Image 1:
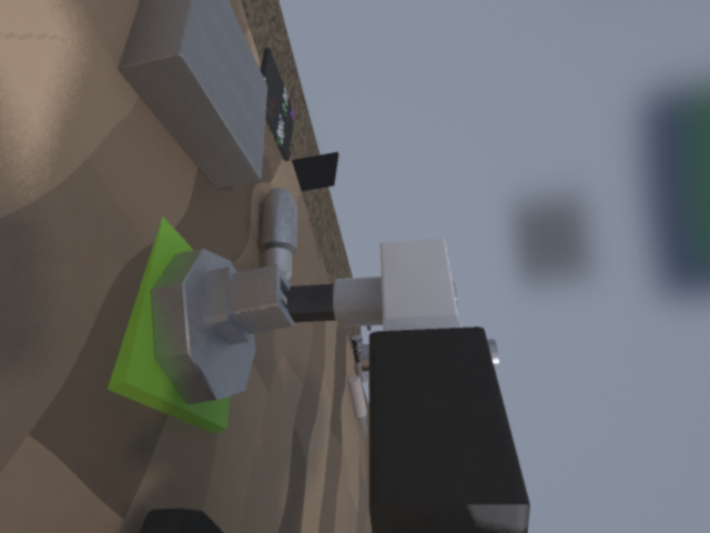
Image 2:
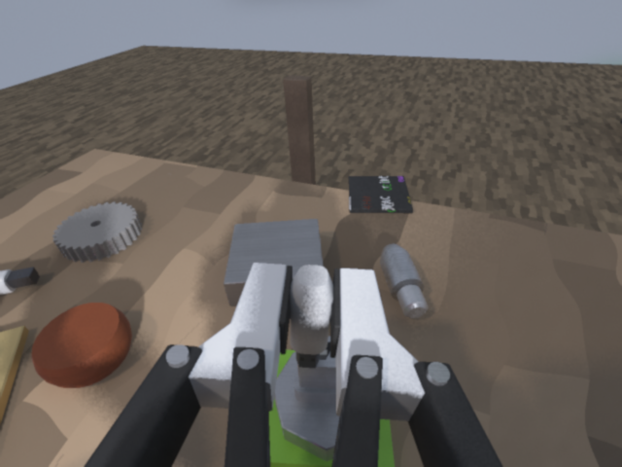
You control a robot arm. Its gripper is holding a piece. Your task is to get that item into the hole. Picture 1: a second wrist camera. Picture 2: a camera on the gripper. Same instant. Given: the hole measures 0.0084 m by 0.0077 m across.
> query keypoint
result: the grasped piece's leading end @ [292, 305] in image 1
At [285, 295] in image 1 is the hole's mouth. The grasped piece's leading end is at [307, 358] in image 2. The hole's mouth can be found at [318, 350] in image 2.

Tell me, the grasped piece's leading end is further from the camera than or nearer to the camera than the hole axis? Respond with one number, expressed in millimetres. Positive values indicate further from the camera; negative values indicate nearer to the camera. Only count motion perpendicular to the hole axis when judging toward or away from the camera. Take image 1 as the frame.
-5.6
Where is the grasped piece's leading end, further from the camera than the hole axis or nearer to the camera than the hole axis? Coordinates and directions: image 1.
Nearer
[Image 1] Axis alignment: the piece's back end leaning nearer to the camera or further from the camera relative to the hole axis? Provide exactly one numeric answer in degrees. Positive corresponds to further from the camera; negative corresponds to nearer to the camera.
1
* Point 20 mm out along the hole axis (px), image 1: [354, 281]
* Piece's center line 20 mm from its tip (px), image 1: [367, 301]
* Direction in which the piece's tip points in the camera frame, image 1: [-0.99, 0.06, 0.10]
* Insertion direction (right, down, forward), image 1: [-0.97, 0.20, 0.10]
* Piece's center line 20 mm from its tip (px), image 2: [309, 324]
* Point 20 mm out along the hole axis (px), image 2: [316, 312]
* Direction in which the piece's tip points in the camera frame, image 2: [-0.04, 0.75, 0.66]
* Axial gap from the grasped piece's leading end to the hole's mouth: 2.9 mm
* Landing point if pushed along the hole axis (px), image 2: [308, 363]
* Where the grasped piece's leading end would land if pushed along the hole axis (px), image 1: [281, 307]
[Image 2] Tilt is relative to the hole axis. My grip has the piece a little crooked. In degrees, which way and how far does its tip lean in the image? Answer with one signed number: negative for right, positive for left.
4°
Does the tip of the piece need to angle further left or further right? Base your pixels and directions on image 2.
Further right
